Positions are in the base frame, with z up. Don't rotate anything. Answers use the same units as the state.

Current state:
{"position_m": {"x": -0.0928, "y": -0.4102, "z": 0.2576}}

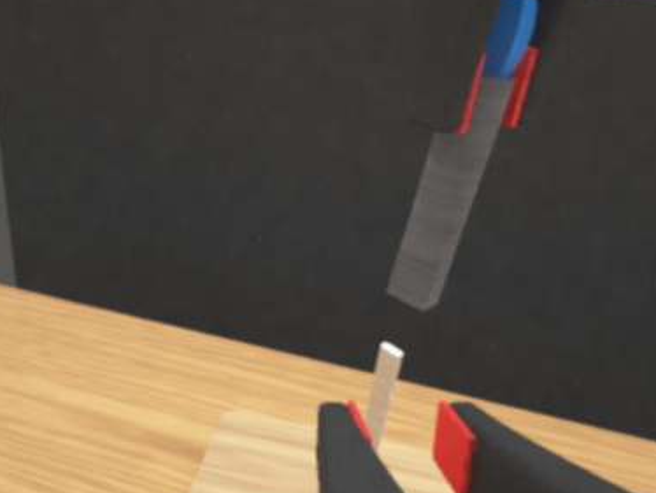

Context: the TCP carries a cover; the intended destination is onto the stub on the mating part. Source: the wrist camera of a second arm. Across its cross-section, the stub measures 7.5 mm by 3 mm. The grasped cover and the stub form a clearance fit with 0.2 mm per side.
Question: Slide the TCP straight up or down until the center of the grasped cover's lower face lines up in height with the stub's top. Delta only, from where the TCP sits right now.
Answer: {"x": 0.0000, "y": 0.0000, "z": -0.0174}

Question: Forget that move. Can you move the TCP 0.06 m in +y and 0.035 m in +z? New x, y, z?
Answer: {"x": -0.0928, "y": -0.3502, "z": 0.2926}
